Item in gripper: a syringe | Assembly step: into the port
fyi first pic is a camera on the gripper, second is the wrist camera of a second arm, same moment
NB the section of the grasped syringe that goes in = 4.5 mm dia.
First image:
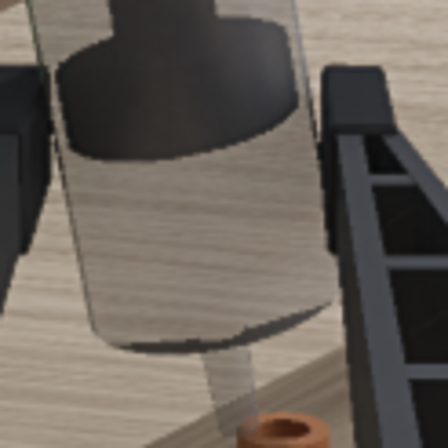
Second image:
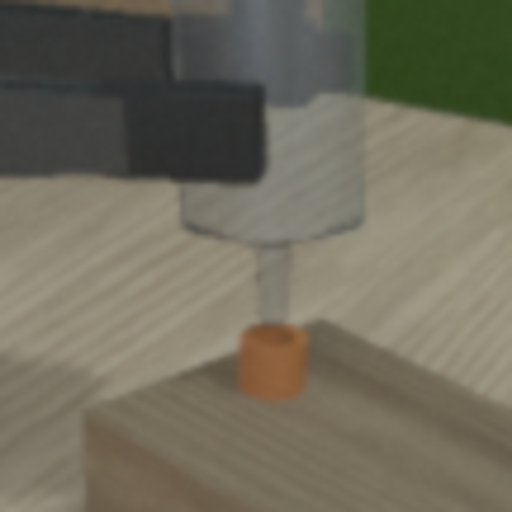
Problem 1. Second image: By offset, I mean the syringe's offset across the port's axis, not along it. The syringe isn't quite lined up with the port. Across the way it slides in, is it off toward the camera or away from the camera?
away
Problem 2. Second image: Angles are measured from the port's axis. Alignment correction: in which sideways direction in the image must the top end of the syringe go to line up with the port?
Right
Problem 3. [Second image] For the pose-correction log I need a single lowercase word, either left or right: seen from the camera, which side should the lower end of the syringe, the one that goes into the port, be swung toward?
left
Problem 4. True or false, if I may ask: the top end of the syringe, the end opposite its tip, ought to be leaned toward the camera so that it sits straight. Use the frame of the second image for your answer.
True
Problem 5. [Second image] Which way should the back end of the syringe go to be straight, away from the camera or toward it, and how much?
Toward the camera, 10 degrees.
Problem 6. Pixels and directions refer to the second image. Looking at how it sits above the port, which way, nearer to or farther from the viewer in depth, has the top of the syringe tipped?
Away from the viewer
